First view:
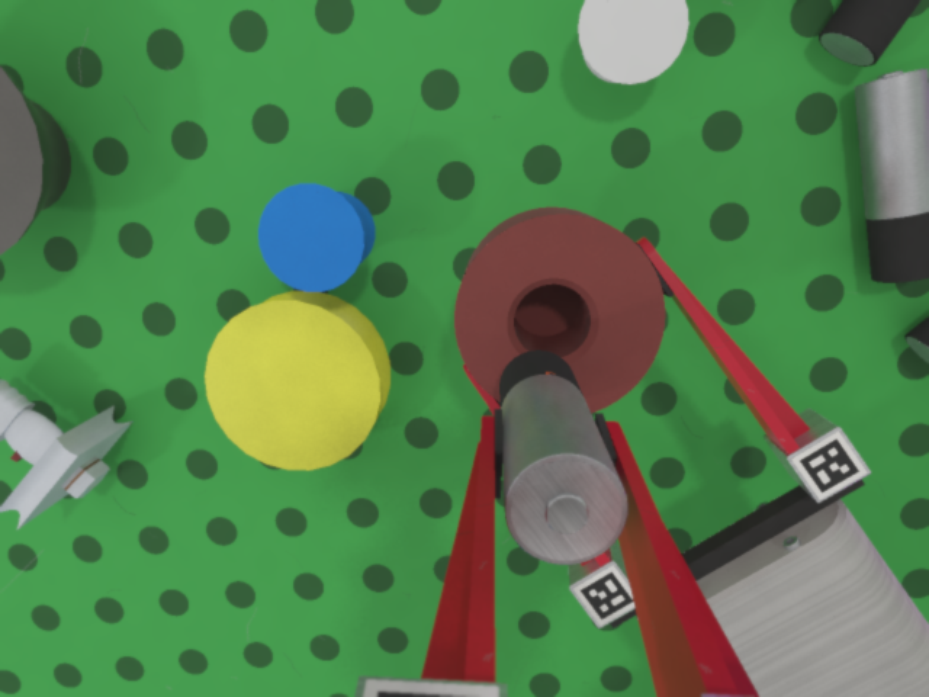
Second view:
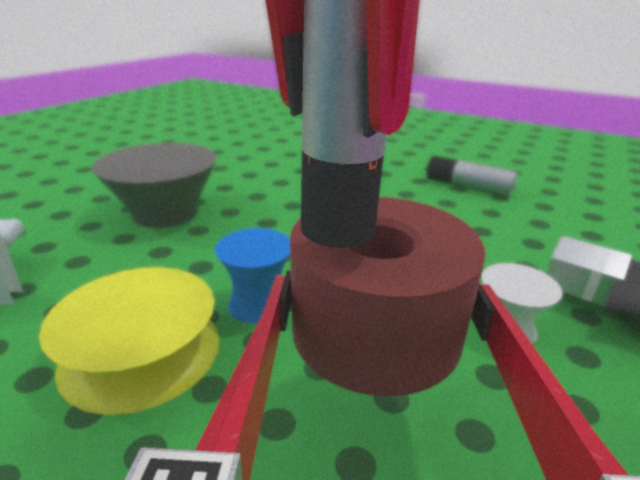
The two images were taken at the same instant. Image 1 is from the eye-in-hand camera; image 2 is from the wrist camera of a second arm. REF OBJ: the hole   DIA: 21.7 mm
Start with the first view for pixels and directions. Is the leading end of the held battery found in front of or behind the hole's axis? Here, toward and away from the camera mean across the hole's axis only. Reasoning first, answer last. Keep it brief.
The first view: leading end at (537, 386), hole at (552, 323)
The second view: leading end at (337, 229), hole at (379, 236)
Let g be the gap along the axis, d the offset away from the first view's camera, and s the offset to the right in the first view
s ≈ -8.2 mm
In the first view it looks 15.1 mm out along the axis: 0.24 g + 0.97 d + 0.09 s = 15.1
In the second view it looks 0.8 mm out along the axis: 0.87 g - 0.48 d - 0.13 s = 0.8
Solving: g = 7.7 mm, d = 14.4 mm
=> behind
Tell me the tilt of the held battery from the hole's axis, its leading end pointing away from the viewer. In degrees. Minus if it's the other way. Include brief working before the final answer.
If it were straight, the held battery would be seen about 19° from end-on
It's seen about 18° from end-on
Its rear end leans 19 - 18 = 1° toward the viewer, so its leading end points away from the viewer
=> 1
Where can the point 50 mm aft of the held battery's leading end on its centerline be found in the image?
(554, 462)
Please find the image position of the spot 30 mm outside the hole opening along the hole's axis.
(562, 352)
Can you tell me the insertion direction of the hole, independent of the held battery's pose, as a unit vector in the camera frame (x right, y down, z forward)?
[0.05, -0.26, 0.96]
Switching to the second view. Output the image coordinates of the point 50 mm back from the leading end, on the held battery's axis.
(350, 33)
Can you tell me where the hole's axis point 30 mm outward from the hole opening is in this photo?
(388, 141)
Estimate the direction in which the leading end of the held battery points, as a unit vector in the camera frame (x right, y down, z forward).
[-0.04, 0.86, 0.51]
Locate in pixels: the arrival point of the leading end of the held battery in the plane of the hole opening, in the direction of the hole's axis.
(336, 252)
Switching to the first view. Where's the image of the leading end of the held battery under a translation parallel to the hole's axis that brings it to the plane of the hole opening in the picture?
(535, 378)
